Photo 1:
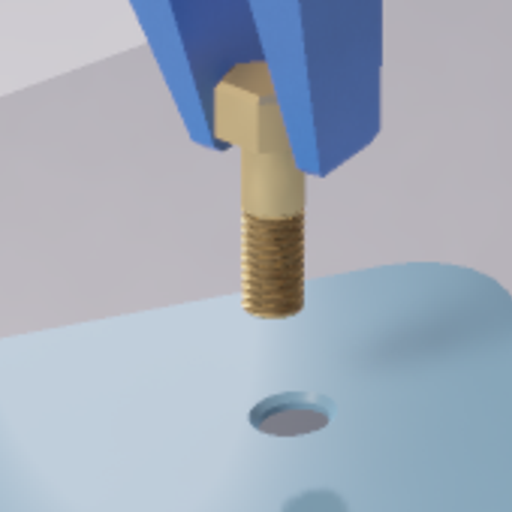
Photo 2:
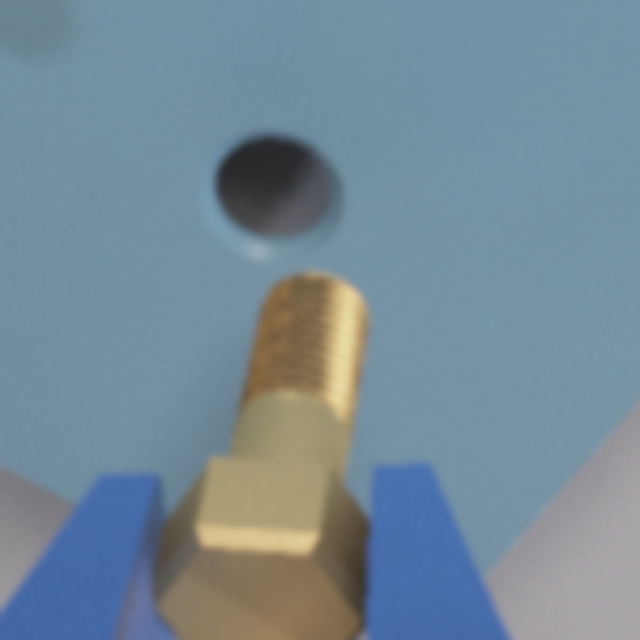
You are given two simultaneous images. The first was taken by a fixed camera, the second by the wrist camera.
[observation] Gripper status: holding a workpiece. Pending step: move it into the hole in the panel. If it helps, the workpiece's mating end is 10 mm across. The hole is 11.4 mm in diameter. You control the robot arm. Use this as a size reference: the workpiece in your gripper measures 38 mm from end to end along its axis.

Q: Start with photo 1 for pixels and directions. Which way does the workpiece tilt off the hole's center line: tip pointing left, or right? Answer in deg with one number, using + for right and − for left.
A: -6

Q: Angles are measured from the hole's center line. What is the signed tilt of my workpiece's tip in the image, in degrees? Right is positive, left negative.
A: -6°

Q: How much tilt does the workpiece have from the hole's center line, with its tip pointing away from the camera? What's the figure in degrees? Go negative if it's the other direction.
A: -2

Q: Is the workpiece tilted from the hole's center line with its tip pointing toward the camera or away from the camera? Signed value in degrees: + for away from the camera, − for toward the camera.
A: -2

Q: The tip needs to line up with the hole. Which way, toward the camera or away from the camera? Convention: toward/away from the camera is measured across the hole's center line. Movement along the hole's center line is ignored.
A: toward

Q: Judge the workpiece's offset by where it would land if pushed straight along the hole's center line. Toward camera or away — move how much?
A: 6.1 mm toward the camera.
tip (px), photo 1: [273, 306]
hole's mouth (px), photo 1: [293, 413]
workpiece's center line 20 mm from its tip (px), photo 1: [273, 189]
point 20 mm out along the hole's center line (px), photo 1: [280, 302]
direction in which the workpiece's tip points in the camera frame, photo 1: [-0.08, 0.90, 0.43]
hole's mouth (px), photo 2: [271, 197]
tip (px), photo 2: [315, 314]
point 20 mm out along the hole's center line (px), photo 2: [250, 303]
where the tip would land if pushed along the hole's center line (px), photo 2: [327, 229]
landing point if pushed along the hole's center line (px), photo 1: [282, 394]

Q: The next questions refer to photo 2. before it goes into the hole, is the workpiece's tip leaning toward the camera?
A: yes

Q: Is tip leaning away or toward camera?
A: toward
